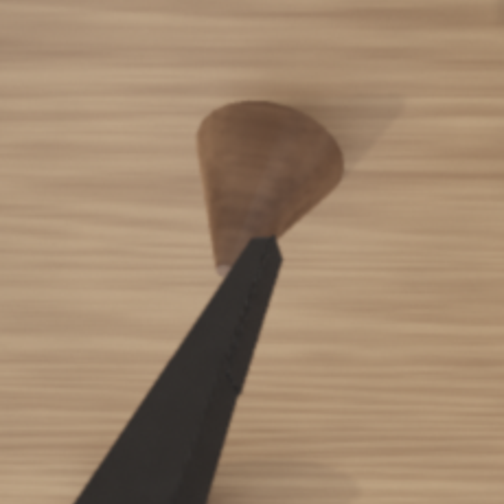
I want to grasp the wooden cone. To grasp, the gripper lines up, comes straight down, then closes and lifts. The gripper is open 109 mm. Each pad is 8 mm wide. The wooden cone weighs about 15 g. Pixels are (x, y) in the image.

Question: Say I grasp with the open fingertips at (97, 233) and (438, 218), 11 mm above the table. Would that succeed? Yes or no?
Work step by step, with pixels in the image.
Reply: Way in: clear.
The fingers overlap it by 6 mm from their tips.
They only catch its edge, so the first finger pushes it aside.
Answer: No
